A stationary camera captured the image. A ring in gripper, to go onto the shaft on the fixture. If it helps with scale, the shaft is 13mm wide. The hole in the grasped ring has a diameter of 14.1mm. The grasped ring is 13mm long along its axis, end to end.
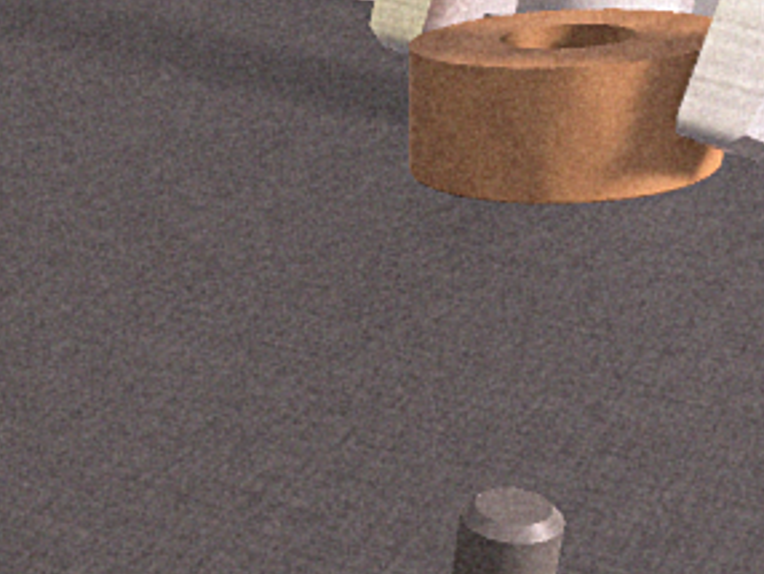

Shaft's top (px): [513, 505]
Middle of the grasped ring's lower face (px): [561, 163]
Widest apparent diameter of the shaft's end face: 79 px
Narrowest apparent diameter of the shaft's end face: 36 px
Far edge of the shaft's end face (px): [516, 488]
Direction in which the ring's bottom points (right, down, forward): [0.08, 0.87, 0.49]
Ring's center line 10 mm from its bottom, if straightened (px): [575, 70]
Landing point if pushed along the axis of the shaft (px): [509, 511]

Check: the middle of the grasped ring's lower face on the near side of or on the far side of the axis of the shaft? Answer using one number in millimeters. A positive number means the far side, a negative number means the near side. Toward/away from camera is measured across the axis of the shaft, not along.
-2

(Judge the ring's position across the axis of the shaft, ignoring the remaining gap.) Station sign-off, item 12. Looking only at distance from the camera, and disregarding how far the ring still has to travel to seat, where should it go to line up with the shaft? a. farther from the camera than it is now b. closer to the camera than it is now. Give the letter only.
a

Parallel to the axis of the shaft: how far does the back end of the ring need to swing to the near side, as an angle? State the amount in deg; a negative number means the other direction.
2

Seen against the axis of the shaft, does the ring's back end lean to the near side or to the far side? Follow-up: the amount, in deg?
Far side, 2 deg

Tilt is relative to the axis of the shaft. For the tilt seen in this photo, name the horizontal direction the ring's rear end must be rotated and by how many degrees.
Right, 6°
